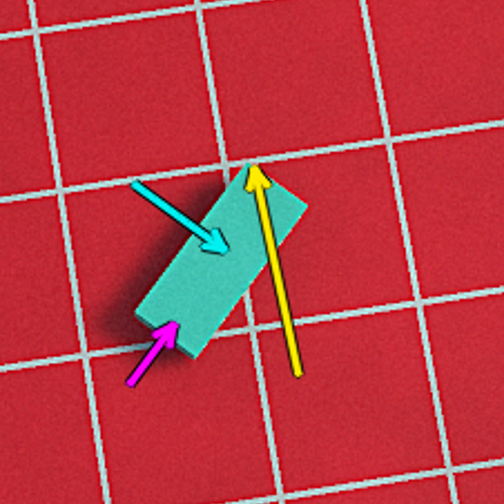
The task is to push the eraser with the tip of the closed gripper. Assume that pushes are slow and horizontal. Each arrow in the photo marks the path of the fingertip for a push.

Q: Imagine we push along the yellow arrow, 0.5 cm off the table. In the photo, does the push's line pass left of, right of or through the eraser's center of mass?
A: Right of it

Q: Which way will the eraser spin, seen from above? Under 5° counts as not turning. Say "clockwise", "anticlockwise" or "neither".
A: anticlockwise
